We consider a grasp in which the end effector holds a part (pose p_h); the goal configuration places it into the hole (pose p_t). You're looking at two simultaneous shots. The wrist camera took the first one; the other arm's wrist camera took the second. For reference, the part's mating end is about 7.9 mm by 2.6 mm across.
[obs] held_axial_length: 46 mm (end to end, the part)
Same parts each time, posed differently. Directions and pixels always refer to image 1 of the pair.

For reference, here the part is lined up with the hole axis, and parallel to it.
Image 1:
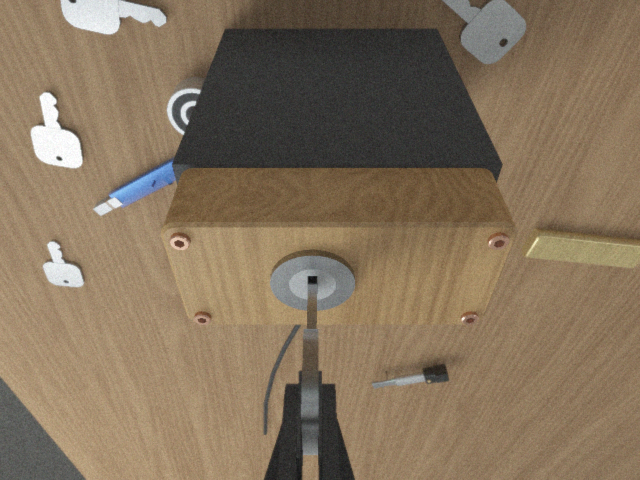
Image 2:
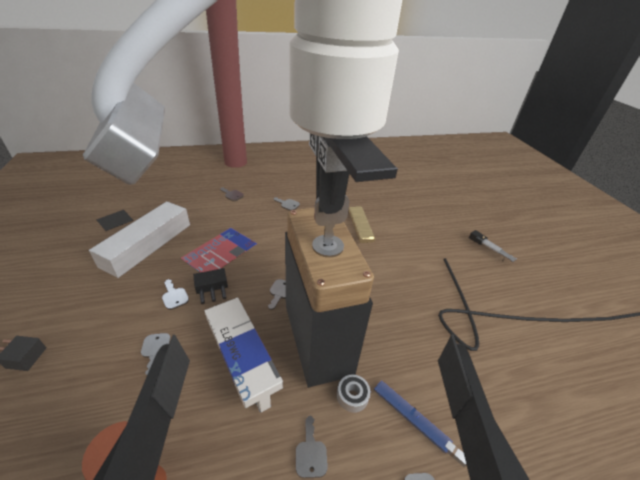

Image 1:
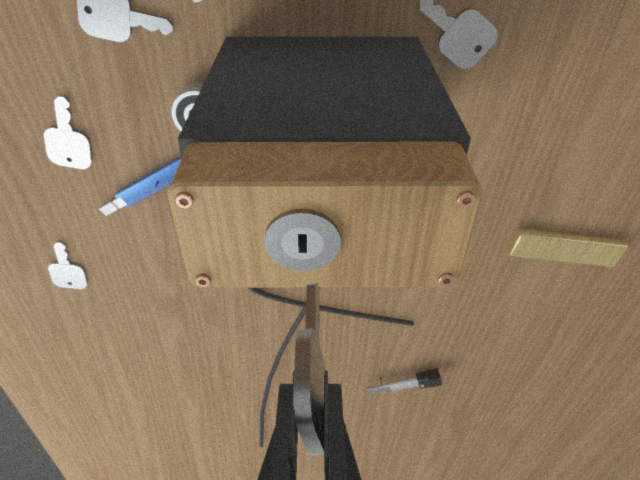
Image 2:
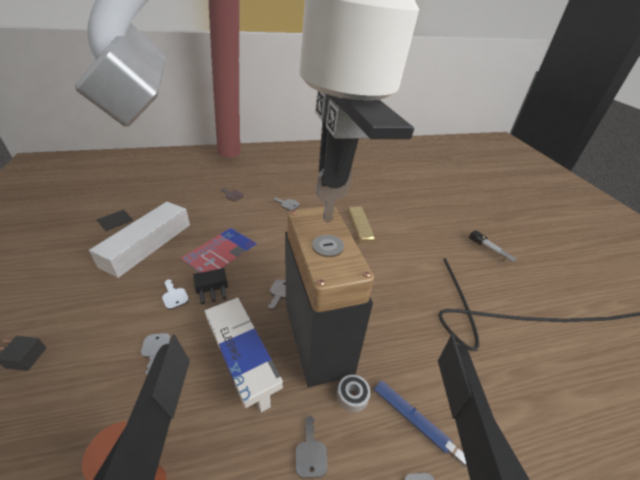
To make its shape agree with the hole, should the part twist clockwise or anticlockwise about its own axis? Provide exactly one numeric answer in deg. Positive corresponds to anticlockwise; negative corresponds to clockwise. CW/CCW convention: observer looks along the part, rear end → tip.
-10
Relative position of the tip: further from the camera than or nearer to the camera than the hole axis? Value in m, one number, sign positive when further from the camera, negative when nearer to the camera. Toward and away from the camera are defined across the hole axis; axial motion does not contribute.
-0.0010
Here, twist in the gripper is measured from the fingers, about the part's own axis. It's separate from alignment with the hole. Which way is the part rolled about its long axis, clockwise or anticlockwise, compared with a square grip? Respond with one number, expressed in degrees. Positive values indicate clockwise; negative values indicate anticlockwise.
-10

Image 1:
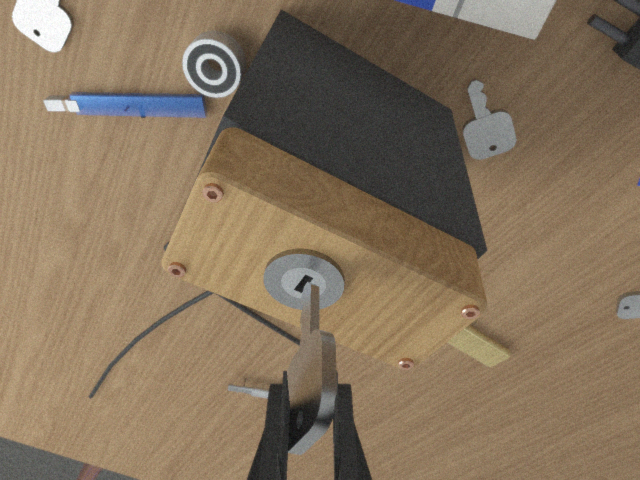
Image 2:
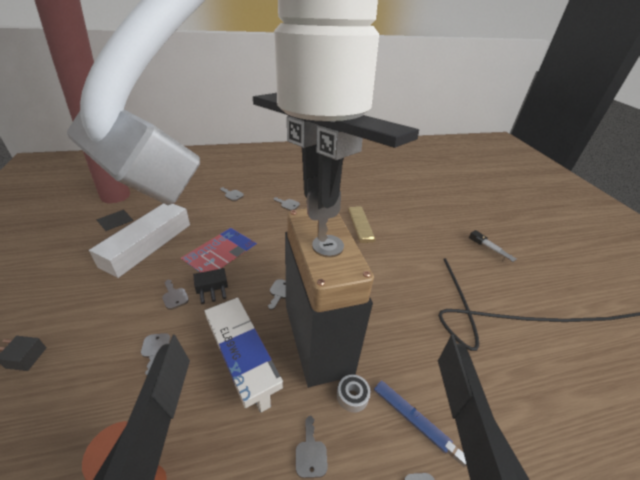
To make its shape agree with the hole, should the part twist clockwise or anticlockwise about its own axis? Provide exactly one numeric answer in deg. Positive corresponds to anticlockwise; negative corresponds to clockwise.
-4
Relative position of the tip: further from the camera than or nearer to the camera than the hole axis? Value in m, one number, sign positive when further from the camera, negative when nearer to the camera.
-0.0044
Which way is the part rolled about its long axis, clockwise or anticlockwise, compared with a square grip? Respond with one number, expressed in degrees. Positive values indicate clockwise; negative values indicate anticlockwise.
+24
